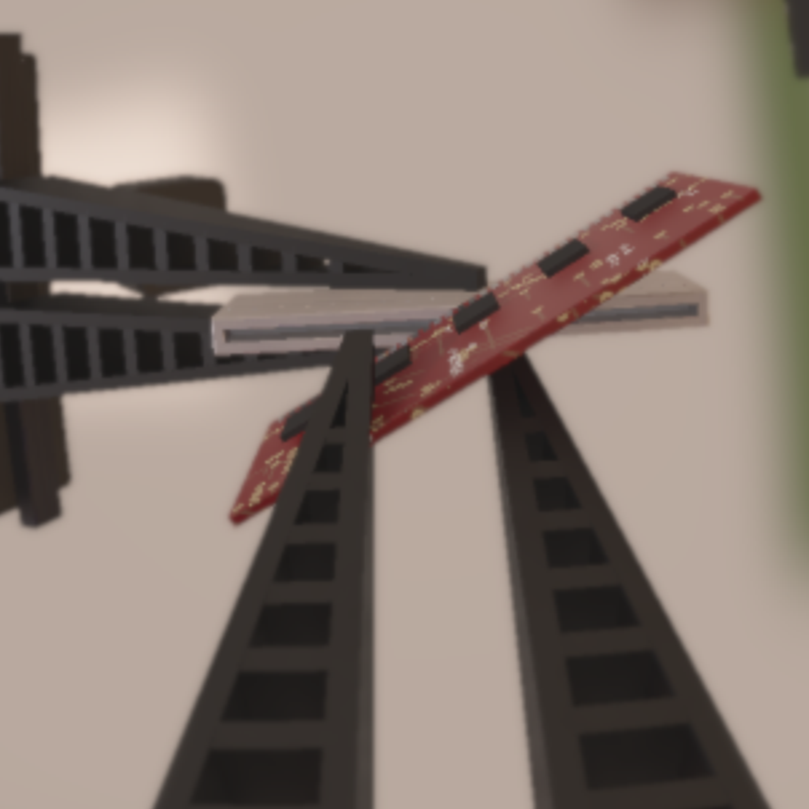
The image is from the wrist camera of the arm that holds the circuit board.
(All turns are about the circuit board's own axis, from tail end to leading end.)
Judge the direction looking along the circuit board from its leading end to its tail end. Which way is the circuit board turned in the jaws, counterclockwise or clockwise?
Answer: Clockwise
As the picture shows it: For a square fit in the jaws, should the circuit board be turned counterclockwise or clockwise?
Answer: Clockwise
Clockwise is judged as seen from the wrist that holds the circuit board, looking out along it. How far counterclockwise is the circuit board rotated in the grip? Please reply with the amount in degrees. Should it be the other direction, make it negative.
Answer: 29
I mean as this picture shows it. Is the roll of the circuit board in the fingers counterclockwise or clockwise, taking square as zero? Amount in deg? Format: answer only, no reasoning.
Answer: Counterclockwise, 29°
